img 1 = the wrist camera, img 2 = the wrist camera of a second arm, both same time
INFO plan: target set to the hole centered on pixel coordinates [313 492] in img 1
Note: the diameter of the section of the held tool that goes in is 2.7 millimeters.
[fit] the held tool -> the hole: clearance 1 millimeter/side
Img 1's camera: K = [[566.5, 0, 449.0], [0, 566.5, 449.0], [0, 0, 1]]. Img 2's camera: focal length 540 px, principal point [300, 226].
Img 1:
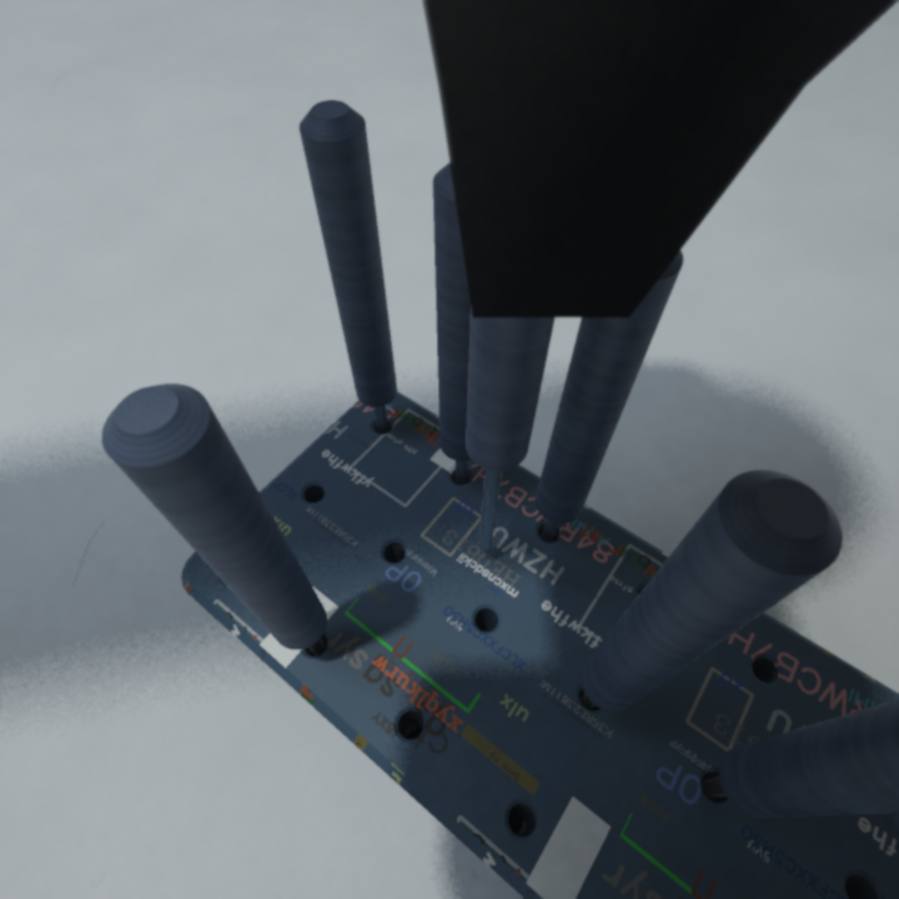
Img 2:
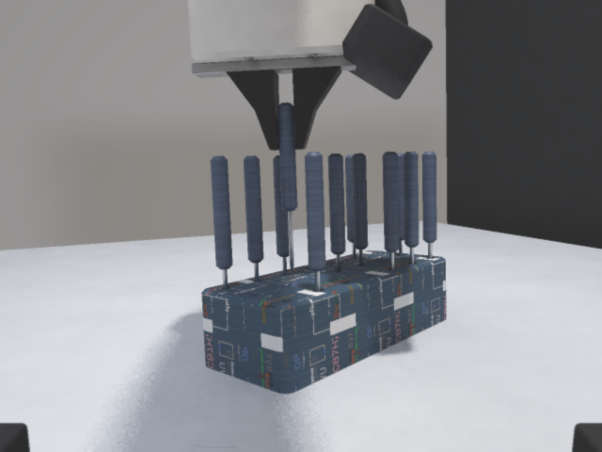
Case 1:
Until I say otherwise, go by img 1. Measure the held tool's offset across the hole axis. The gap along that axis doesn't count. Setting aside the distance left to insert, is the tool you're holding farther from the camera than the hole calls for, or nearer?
Nearer
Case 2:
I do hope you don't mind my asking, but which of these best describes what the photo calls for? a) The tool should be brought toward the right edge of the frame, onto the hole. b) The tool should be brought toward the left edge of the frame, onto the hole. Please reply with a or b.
b
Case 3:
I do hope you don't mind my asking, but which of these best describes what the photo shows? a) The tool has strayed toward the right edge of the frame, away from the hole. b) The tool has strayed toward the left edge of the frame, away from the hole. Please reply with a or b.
a
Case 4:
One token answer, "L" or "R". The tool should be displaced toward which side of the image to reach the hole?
L
